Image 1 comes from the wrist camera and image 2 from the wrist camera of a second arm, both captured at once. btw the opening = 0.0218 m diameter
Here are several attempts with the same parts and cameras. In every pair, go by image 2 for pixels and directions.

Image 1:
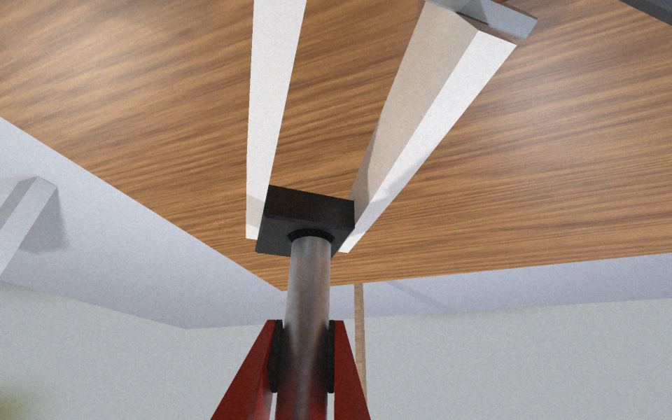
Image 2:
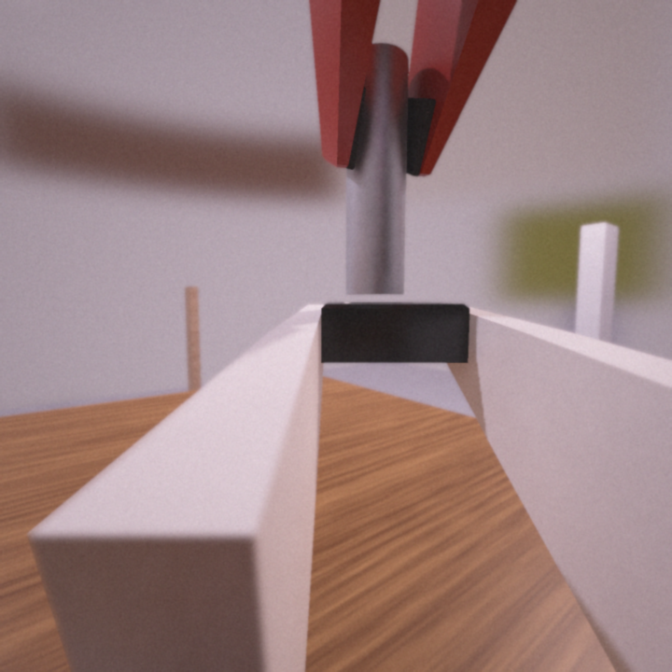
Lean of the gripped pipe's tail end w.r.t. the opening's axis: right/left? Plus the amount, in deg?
0 deg
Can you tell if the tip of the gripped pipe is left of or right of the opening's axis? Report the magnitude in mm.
0 mm
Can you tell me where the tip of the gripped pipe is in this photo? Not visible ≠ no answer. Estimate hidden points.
x=374, y=294
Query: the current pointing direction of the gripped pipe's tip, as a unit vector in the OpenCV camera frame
[0.00, 0.99, 0.10]

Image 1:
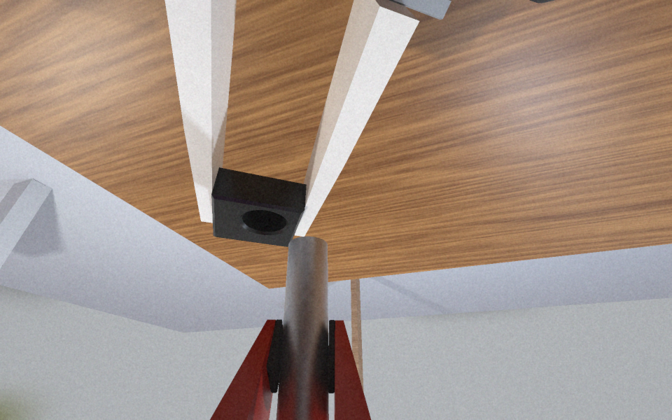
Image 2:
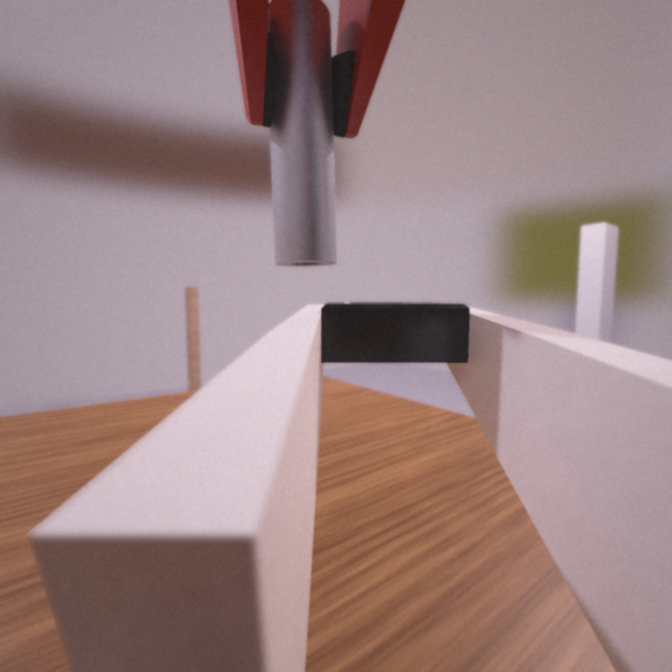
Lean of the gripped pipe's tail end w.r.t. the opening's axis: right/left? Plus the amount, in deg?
1 deg left
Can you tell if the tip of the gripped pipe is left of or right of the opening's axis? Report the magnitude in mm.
22 mm left
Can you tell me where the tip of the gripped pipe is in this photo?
x=306, y=263
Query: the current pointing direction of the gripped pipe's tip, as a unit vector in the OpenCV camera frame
[0.03, 0.99, 0.10]

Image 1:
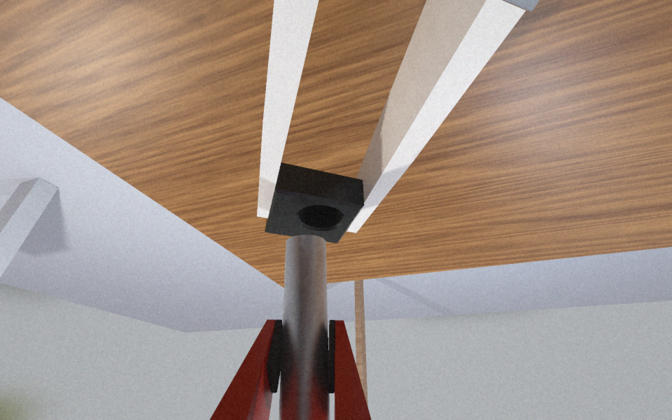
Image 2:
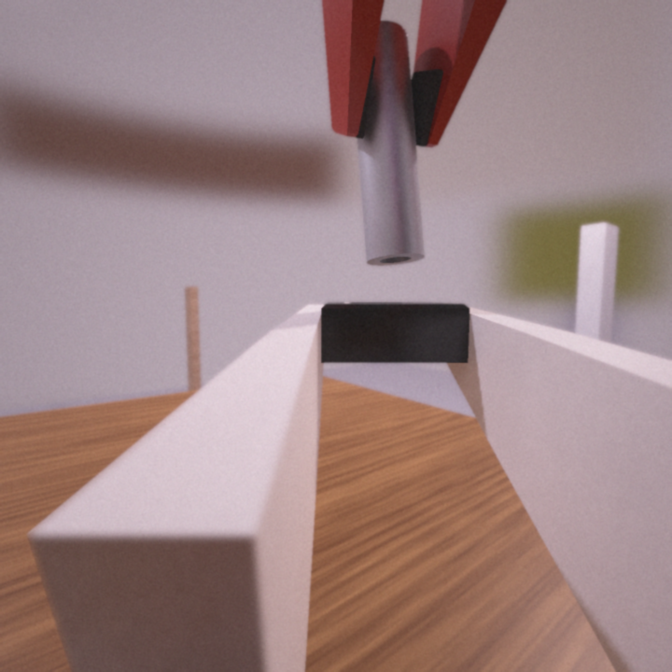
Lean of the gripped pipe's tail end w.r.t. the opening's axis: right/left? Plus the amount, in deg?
5 deg left
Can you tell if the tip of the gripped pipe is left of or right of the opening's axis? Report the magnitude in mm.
6 mm right
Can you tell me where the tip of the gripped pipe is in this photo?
x=395, y=260
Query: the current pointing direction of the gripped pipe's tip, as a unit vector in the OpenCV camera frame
[0.08, 1.00, 0.00]

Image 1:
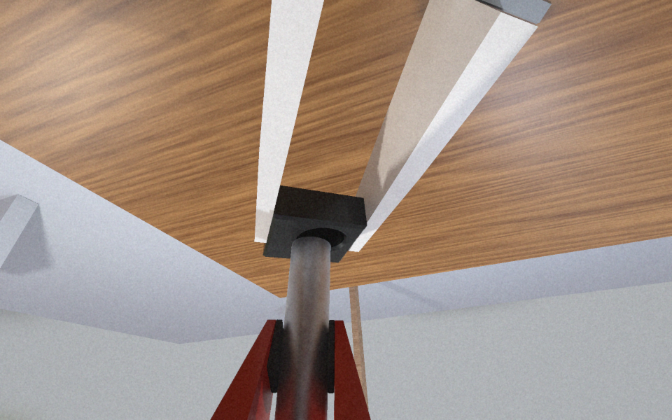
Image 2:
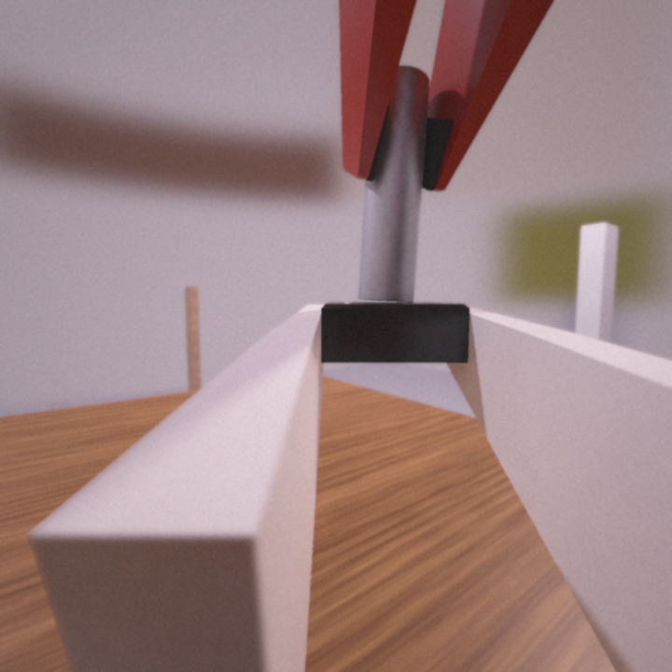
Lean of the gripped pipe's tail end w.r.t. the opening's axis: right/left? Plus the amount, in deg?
3 deg right
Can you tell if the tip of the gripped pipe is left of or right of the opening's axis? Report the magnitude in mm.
3 mm right
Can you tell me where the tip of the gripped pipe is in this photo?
x=385, y=300
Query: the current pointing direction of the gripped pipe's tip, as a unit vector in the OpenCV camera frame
[-0.06, 1.00, 0.08]
